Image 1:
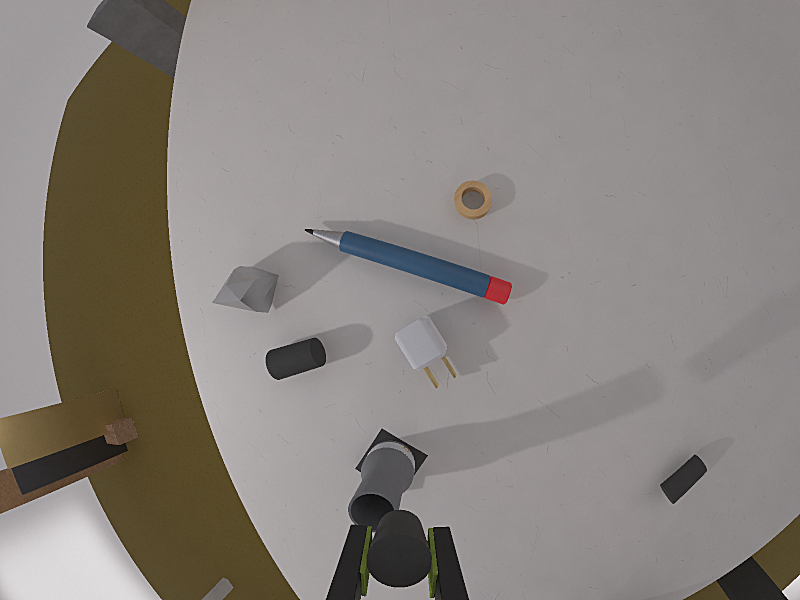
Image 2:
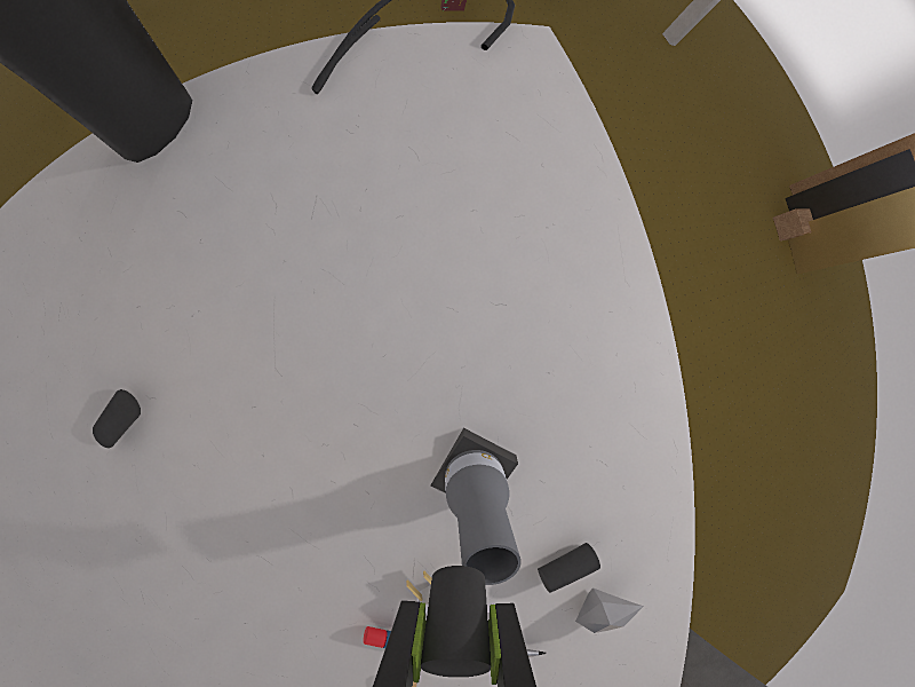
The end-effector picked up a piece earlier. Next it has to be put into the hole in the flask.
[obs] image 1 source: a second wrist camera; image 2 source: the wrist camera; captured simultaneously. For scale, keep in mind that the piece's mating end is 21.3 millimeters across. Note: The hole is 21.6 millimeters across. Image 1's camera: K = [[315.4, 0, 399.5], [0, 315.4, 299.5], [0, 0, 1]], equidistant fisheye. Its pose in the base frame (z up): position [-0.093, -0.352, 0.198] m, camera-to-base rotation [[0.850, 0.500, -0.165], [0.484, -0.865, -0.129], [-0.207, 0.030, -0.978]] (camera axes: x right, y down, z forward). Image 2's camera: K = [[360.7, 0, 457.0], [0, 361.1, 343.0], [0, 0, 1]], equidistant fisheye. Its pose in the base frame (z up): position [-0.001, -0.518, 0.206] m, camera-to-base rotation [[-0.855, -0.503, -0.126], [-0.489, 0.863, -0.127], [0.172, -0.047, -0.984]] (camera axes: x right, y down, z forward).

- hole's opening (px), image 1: (372, 512)
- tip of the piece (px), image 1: (400, 529)
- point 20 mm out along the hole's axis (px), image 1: (364, 533)
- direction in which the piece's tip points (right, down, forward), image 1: [0.01, 0.38, 0.93]
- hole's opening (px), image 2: (491, 566)
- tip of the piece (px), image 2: (458, 579)
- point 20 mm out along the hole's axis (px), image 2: (498, 601)
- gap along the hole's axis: 9.6 mm
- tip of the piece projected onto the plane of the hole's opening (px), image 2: (457, 562)
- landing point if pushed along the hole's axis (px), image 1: (401, 519)
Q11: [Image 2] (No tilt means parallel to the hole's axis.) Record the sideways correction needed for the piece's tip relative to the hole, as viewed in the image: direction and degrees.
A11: Left, 6°
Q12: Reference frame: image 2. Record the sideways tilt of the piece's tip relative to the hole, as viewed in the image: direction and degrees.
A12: Right, 6°
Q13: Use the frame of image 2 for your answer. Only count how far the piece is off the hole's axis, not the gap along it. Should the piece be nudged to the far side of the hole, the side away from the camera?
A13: Yes
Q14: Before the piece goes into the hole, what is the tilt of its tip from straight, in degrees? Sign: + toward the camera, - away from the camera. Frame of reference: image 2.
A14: +12°
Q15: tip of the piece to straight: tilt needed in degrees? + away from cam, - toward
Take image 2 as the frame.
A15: +12°
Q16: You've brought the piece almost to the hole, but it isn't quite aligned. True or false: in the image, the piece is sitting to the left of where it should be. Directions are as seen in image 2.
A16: True
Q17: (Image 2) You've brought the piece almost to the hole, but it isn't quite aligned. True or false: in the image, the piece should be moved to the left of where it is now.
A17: False
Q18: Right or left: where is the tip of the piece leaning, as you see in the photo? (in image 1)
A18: left
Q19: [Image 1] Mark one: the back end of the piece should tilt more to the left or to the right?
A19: left
